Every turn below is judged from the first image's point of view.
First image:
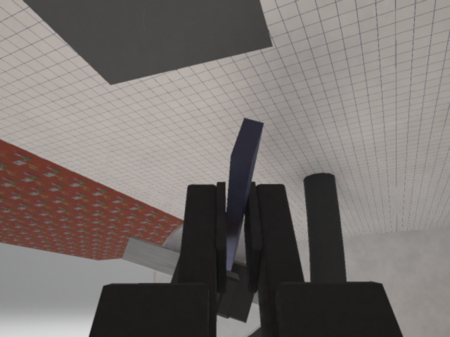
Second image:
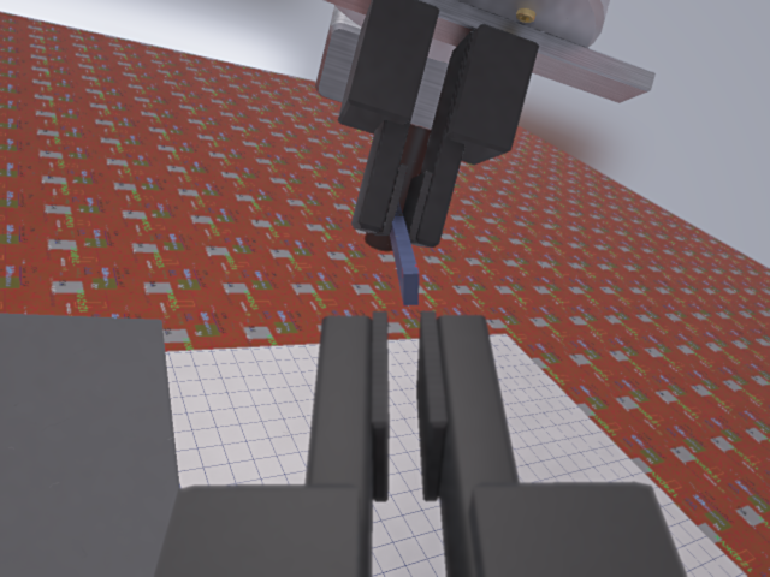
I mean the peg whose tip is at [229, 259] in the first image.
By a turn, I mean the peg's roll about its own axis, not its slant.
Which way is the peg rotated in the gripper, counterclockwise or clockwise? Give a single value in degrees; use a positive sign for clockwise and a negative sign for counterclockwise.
18

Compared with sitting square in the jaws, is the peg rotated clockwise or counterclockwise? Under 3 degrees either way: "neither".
Clockwise
